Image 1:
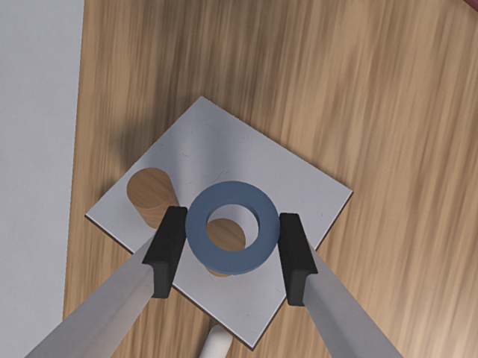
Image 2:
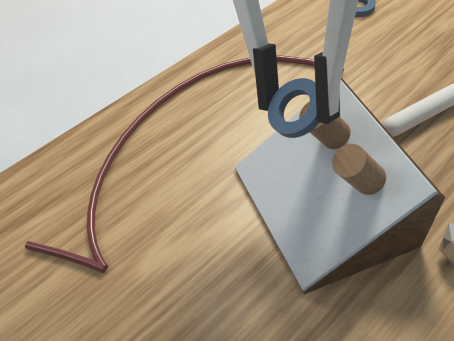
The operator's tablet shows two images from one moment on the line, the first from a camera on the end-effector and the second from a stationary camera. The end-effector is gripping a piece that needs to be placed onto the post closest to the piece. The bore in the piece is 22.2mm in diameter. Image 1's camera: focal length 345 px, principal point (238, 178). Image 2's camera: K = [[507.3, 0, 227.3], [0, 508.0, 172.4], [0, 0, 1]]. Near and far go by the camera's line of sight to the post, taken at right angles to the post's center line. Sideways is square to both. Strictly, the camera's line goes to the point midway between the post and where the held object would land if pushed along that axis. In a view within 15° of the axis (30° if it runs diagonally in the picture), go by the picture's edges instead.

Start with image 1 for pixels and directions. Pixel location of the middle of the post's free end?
(222, 240)
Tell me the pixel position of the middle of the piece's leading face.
(232, 228)
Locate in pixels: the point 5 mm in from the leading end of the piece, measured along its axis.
(232, 225)
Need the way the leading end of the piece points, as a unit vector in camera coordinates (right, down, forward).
[-0.05, 0.41, 0.91]
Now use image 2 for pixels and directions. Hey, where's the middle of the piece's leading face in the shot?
(299, 110)
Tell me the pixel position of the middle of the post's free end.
(313, 114)
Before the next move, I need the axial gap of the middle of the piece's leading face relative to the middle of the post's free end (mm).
10 mm
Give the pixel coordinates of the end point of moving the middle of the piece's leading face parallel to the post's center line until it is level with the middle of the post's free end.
(306, 117)
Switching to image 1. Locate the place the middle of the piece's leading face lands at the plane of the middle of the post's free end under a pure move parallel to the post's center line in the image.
(232, 235)
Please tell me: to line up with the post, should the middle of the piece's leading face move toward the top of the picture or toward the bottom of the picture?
Down
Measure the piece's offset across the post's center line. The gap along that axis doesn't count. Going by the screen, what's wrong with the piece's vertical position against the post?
It's high
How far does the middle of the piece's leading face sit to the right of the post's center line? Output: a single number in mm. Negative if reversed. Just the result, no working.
5
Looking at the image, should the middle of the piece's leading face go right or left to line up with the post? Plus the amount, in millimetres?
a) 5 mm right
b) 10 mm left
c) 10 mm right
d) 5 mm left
d
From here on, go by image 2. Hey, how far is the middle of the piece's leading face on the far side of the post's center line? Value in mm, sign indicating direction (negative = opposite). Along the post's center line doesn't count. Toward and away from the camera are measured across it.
3
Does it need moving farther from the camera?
No.
